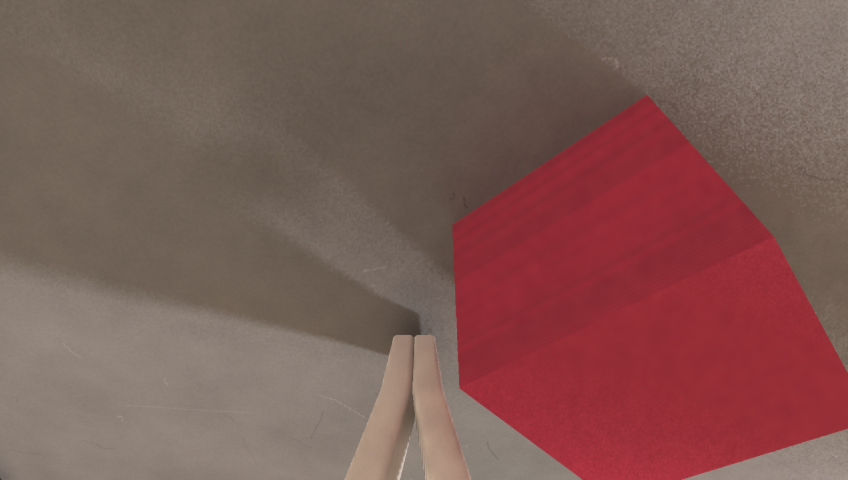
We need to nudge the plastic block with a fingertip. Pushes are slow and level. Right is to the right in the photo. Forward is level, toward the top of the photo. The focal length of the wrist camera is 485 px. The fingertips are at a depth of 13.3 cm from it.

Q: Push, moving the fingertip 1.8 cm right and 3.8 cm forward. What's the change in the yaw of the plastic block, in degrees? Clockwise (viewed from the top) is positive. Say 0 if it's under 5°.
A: 28
